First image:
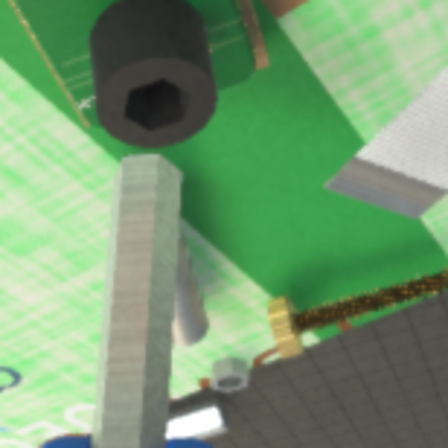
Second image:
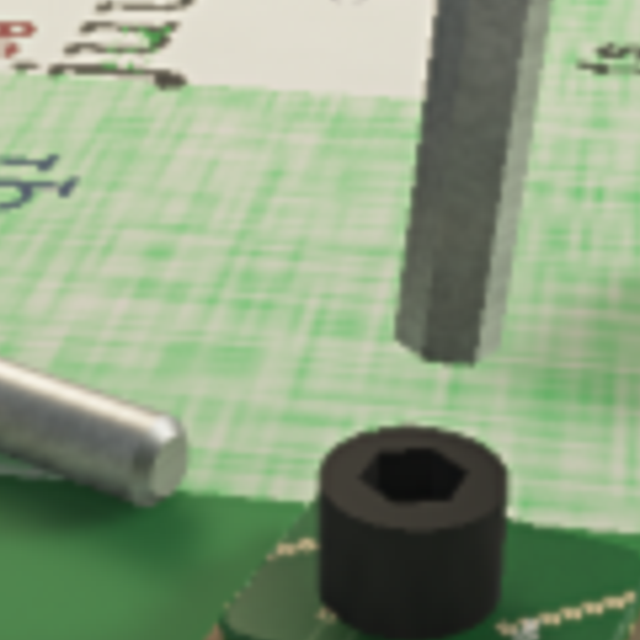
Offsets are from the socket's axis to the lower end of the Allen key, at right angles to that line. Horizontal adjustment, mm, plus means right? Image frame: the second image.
-2.4 mm
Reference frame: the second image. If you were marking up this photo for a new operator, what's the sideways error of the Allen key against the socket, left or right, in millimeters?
Right, 2.4 mm
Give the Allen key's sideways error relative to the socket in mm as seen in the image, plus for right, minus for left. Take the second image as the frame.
+2.4 mm
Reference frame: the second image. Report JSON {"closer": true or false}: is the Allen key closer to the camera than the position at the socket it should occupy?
{"closer": false}
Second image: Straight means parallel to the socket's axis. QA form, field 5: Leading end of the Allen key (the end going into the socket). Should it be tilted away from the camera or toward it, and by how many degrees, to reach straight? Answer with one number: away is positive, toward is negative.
8°
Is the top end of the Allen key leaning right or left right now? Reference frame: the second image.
Right
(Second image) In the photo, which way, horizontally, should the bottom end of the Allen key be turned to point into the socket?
Right
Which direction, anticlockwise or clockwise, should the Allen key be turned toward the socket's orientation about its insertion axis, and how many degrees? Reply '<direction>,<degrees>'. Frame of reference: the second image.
anticlockwise,8
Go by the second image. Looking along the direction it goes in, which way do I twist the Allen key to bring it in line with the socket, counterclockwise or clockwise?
Twist it 8° counterclockwise.
